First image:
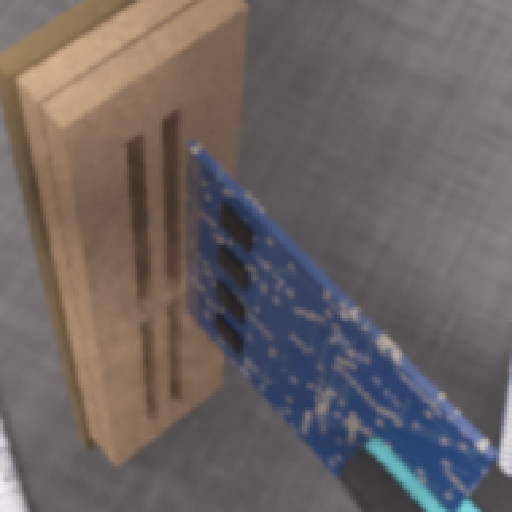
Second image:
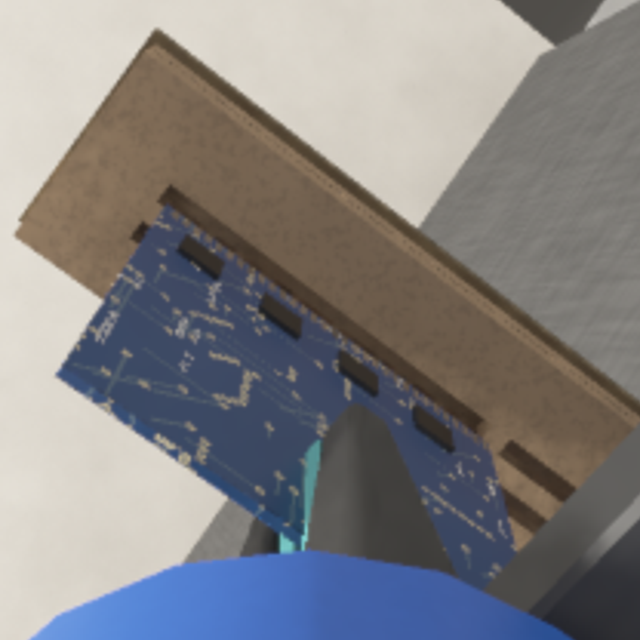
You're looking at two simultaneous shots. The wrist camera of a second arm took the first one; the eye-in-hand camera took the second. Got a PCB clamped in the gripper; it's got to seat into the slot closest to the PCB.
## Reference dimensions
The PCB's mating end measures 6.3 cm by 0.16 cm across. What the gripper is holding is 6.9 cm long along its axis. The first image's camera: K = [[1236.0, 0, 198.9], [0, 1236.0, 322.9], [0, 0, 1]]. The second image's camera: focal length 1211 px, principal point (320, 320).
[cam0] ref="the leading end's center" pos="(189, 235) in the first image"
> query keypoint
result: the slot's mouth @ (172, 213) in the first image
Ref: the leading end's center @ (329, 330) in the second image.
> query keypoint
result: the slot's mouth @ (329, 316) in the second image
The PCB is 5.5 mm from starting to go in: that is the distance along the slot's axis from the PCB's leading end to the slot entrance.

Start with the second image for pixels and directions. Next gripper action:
It's lined up and straight, so slide it straight in.

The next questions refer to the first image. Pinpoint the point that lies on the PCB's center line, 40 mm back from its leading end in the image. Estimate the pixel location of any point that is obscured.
(334, 391)

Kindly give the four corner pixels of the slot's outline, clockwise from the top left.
(161, 119), (178, 107), (180, 286), (167, 296)

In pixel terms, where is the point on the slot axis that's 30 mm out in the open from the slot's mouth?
(278, 327)

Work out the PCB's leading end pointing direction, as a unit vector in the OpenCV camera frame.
[-0.64, -0.70, 0.32]

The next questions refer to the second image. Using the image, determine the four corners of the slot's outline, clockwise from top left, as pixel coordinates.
(169, 183), (493, 425), (479, 441), (156, 201)

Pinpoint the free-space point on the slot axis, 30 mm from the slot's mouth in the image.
(326, 385)

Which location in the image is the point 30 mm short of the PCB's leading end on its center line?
(325, 404)

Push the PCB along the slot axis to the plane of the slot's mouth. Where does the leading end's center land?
(329, 319)

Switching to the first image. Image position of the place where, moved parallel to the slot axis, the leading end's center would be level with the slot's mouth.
(170, 215)

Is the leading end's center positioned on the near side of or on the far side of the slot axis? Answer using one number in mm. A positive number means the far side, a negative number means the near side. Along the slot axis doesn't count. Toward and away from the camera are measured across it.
0.2

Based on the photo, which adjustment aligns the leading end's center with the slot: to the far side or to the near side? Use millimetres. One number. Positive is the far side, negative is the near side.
-0.2
